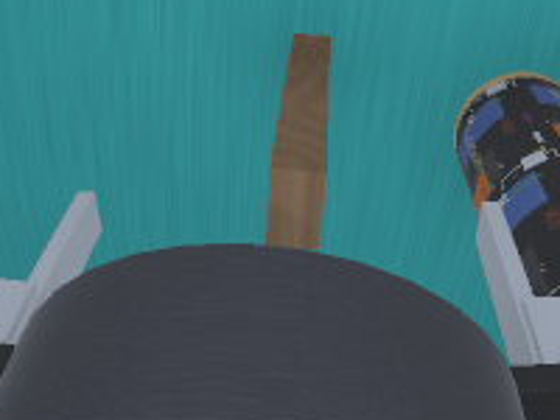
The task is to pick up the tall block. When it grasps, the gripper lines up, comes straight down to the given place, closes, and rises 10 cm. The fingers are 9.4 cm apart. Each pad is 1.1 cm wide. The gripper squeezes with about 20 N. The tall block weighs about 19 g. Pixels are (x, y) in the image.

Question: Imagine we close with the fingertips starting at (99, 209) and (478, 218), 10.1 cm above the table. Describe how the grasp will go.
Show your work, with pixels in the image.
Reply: Way in: clear.
Between the pads: nothing. They close 0.5 cm short of it.
Answer: The fingers miss it, and close on air.
